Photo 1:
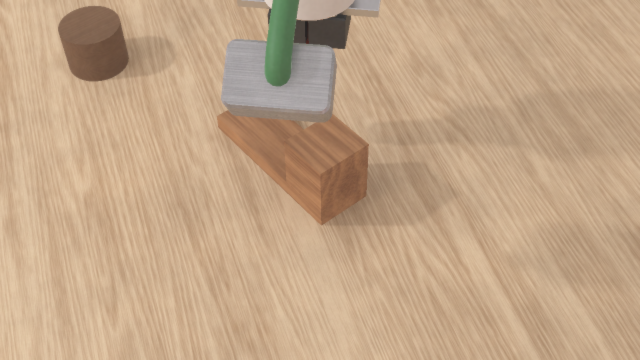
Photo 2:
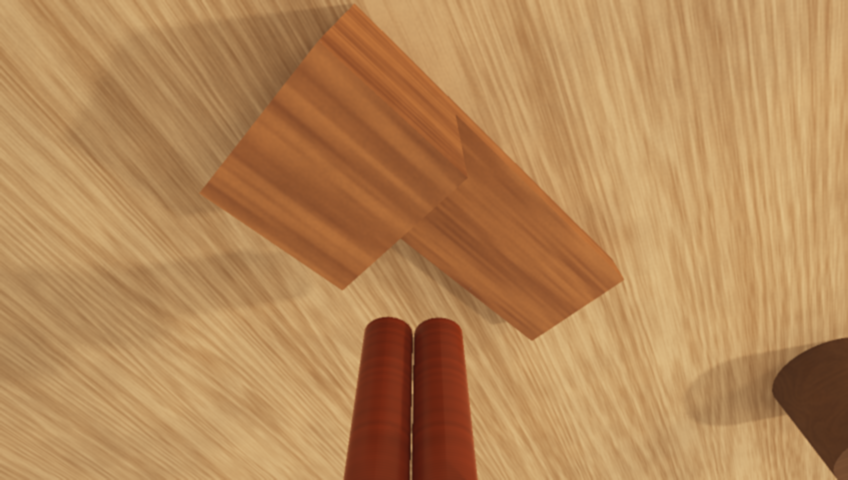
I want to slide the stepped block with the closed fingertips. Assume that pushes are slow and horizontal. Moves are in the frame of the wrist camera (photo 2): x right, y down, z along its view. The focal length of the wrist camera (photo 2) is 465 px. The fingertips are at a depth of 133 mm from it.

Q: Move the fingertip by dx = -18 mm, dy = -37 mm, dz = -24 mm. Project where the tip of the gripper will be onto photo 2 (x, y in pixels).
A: (332, 205)

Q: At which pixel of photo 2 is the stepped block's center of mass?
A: (409, 178)

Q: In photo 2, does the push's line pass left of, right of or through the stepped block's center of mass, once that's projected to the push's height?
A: Left of it

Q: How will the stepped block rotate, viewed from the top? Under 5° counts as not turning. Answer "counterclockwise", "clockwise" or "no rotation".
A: clockwise
